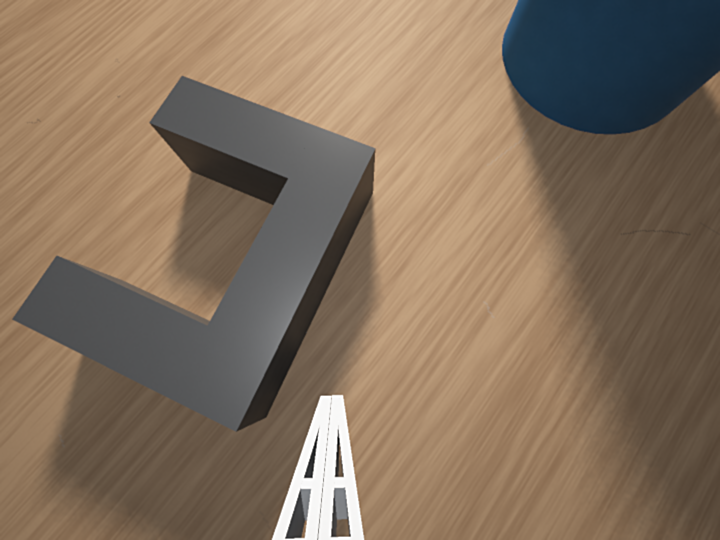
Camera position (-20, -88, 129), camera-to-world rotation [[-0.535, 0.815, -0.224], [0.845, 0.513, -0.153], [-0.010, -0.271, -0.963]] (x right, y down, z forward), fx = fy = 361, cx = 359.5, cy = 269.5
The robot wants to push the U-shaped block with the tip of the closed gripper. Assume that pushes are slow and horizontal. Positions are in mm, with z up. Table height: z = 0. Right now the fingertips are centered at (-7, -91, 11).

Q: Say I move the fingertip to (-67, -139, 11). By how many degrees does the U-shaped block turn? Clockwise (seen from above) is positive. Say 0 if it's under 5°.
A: -18

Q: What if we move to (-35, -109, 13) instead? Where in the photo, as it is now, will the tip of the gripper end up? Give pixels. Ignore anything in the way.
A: (333, 296)

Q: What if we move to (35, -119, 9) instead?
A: (180, 475)

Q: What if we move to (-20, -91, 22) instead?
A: (355, 364)
